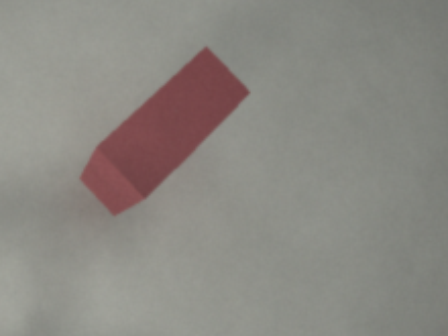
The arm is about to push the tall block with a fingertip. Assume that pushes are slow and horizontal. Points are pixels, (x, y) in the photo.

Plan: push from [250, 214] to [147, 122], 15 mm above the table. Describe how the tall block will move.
It slides, and turns counterclockwise by about 25° (seen from above).
